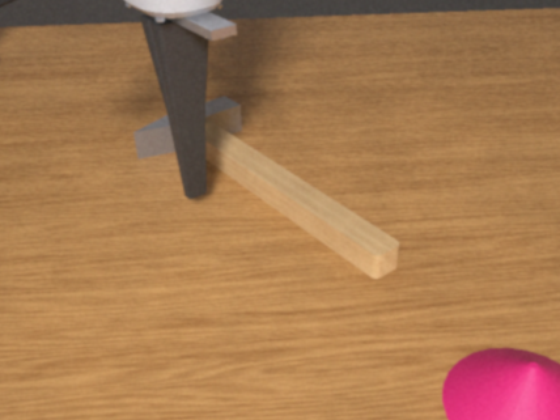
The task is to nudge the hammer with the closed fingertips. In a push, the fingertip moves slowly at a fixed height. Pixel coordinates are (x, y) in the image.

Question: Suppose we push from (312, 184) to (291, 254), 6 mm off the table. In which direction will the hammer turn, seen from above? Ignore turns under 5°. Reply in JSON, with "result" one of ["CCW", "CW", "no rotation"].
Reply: {"result": "CW"}

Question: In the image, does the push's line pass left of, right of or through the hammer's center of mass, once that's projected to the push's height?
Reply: Right of it

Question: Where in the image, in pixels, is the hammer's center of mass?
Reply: (206, 133)
